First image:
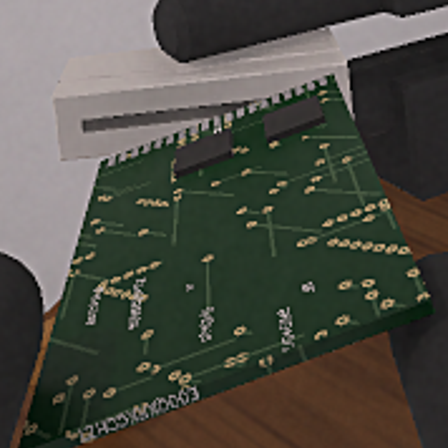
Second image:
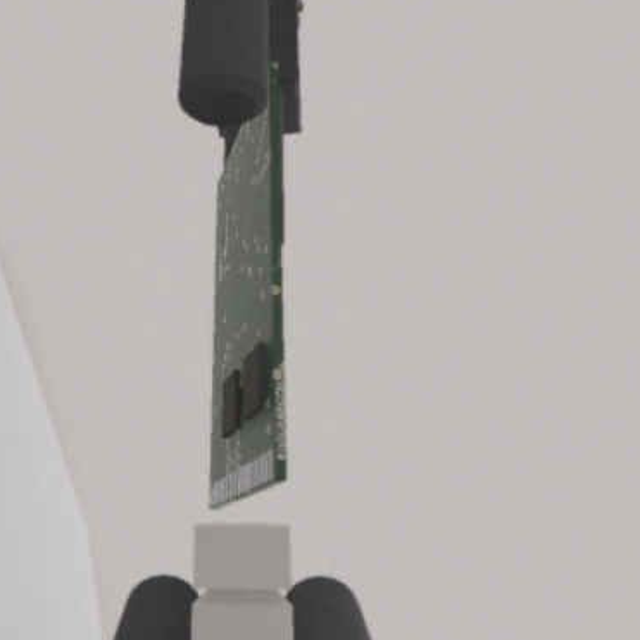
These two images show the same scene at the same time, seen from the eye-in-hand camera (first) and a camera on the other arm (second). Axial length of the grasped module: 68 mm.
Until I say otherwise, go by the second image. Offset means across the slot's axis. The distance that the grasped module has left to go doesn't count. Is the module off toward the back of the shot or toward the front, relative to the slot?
Toward the front
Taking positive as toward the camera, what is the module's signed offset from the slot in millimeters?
+2 mm
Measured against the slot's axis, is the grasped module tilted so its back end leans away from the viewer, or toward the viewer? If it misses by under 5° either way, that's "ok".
ok
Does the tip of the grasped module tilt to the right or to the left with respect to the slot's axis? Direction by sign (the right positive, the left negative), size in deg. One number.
0
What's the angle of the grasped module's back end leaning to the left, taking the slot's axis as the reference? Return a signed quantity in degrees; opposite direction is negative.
0
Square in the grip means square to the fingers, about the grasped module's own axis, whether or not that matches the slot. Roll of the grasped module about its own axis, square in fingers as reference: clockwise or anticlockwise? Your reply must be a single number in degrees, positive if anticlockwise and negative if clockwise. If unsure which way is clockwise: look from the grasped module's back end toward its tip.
21
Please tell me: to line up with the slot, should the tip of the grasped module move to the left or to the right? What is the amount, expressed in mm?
0 mm
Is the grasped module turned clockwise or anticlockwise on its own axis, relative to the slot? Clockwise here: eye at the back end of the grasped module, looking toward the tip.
anticlockwise
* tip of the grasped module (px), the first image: [218, 121]
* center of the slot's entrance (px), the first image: [203, 112]
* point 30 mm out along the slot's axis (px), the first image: [204, 188]
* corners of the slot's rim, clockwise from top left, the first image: [81, 120], [323, 91], [325, 104], [82, 132]
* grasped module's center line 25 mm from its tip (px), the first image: [220, 185]
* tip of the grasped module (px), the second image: [241, 498]
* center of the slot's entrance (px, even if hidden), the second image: [241, 533]
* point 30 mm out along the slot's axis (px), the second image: [241, 343]
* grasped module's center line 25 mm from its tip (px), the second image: [242, 340]
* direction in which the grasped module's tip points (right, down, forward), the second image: [-0.02, 0.90, -0.43]
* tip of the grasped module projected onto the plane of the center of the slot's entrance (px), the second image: [241, 533]
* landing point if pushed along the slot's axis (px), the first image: [217, 111]
